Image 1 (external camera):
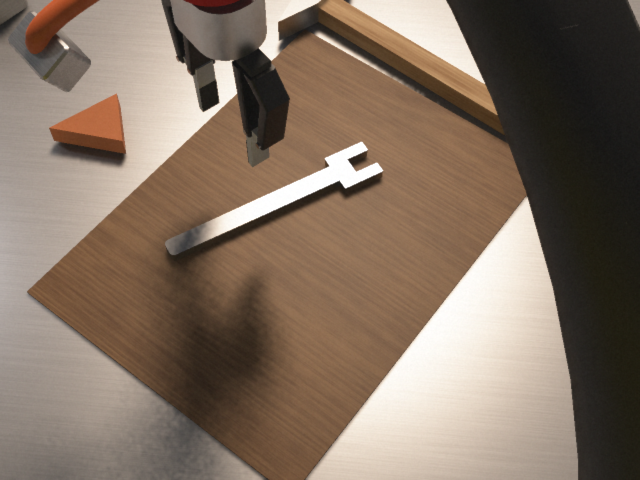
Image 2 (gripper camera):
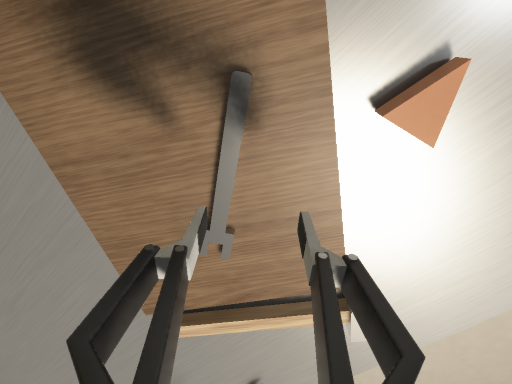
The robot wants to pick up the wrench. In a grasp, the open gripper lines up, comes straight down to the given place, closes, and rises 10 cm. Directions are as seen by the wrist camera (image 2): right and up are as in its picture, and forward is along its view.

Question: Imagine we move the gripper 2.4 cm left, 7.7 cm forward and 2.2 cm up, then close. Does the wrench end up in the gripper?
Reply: Yes.
